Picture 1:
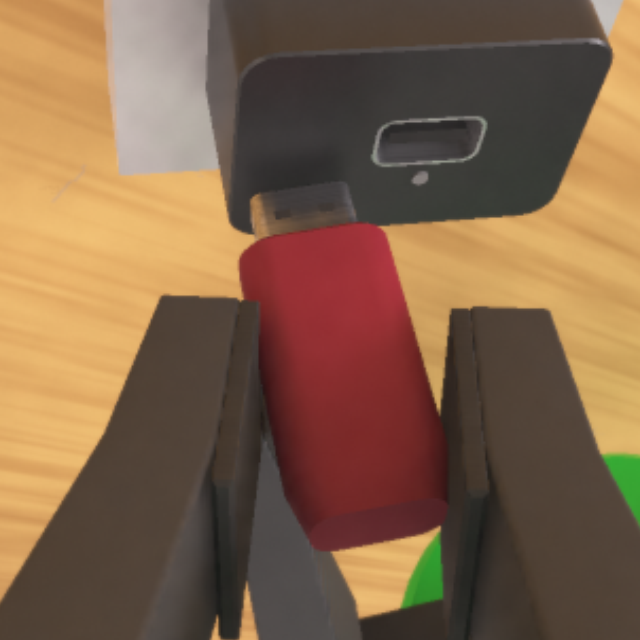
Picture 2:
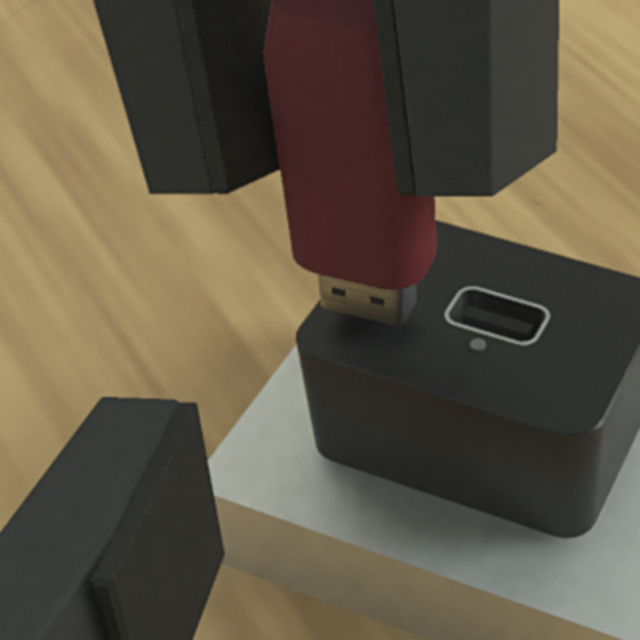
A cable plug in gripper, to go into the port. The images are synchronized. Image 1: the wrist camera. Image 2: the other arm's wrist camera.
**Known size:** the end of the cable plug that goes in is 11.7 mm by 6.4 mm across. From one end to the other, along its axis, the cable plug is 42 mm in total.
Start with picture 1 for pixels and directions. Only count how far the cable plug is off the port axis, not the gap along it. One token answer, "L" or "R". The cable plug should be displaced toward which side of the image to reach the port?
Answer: R

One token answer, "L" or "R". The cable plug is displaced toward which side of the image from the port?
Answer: L

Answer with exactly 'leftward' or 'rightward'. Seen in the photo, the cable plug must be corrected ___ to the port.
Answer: rightward

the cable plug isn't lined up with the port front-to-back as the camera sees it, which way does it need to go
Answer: forward, toward the camera

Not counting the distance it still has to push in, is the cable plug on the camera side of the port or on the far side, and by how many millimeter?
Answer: On the far side, 2 mm.

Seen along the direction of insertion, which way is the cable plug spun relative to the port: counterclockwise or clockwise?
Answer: It's spun counterclockwise.

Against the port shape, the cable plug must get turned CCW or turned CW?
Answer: CW
